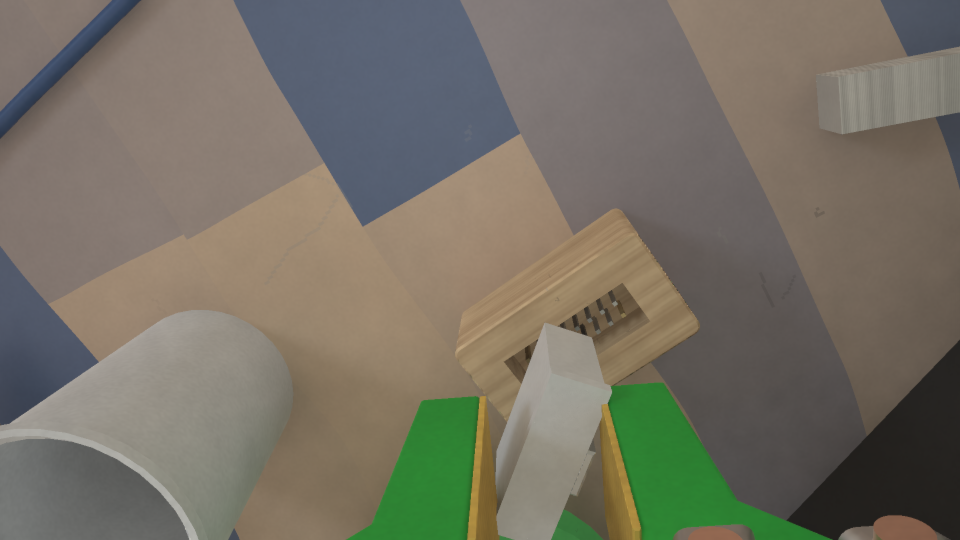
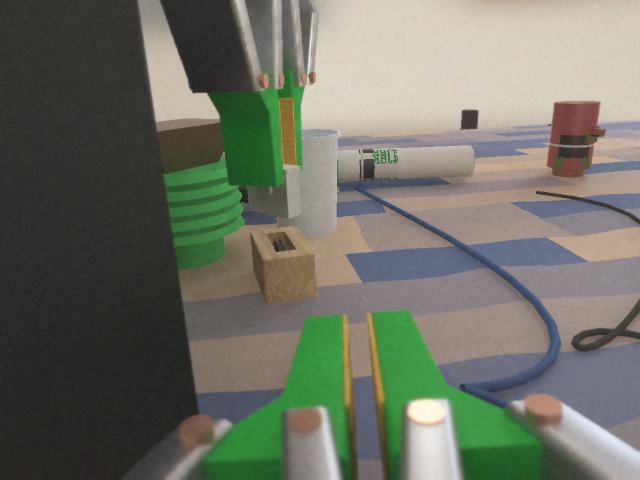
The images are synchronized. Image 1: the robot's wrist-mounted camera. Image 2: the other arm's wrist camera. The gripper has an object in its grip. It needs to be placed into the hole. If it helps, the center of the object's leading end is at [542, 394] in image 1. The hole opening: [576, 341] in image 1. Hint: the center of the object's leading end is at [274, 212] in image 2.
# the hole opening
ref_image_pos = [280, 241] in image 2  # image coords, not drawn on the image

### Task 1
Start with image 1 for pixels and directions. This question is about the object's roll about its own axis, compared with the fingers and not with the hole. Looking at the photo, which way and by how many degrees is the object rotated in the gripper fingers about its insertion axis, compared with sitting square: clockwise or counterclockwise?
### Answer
clockwise, 24°
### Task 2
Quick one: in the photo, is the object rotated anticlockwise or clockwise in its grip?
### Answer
It's rotated clockwise in its grip.
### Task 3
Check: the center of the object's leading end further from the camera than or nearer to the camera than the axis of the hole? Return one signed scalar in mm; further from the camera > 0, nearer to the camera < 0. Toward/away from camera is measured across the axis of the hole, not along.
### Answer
3.8
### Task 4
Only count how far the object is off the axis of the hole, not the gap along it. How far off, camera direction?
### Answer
3.8 mm too far from the camera.
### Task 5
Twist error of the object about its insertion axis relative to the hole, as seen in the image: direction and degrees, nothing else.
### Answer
counterclockwise 35°
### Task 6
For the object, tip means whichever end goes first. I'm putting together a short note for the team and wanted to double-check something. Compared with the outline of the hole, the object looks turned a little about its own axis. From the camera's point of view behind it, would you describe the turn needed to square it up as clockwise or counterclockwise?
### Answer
Clockwise
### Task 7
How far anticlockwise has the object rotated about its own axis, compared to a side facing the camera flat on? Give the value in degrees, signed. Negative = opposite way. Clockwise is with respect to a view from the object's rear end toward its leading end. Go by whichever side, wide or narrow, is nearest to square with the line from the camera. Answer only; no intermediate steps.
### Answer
-24
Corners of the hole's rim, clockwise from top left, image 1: [503, 361], [622, 282], [650, 321], [532, 397]
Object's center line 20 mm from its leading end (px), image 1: [549, 464]
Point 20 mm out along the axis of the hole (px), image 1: [587, 396]
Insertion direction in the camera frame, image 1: [0.04, -0.29, 0.96]
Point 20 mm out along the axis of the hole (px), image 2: [277, 193]
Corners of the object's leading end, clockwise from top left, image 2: [249, 210], [261, 206], [301, 214], [288, 219]
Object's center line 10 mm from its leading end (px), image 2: [272, 189]
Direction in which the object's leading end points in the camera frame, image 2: [0.04, 0.94, 0.33]
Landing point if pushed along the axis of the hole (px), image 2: [276, 235]
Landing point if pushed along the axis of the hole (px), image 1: [540, 368]
